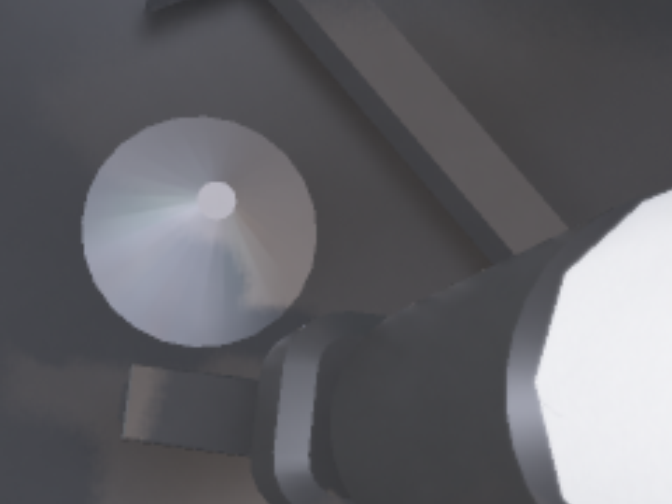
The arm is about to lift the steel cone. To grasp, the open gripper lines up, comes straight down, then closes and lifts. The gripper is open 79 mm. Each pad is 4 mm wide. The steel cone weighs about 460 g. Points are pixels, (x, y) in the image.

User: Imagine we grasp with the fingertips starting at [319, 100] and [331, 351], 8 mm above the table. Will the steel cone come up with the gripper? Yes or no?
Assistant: No
